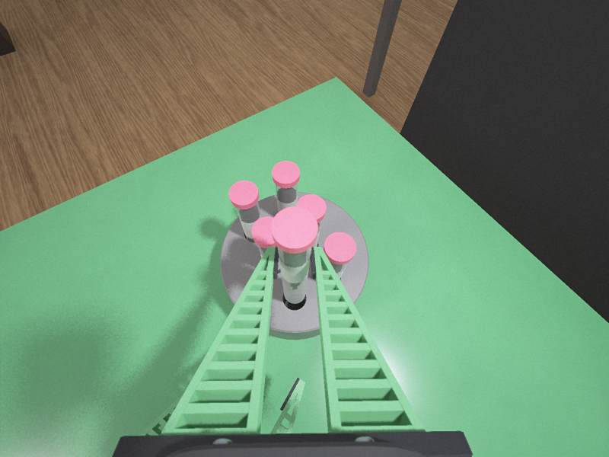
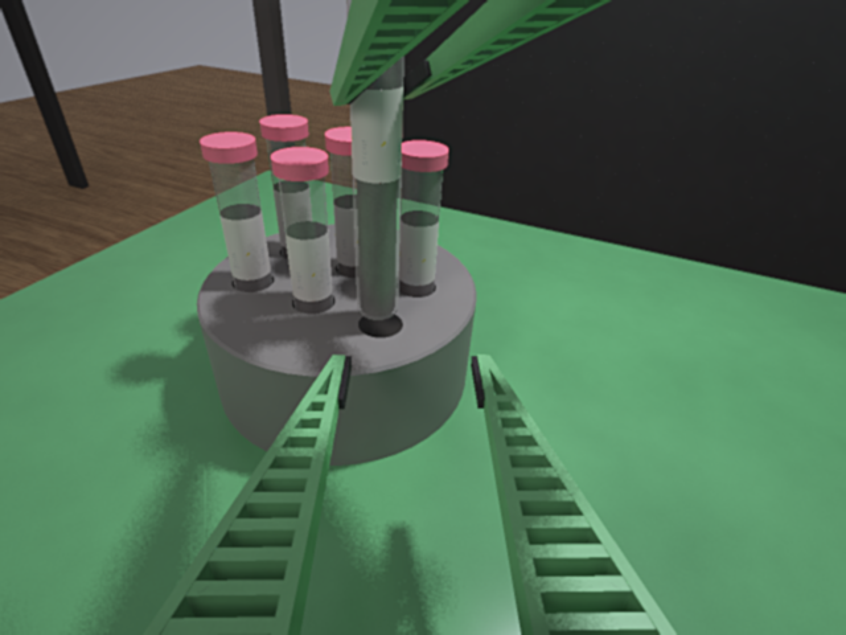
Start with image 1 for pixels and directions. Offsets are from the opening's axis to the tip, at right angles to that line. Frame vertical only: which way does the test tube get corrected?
Toward the bottom
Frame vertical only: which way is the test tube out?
Toward the top
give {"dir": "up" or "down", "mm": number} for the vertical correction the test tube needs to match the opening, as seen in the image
{"dir": "down", "mm": 3}
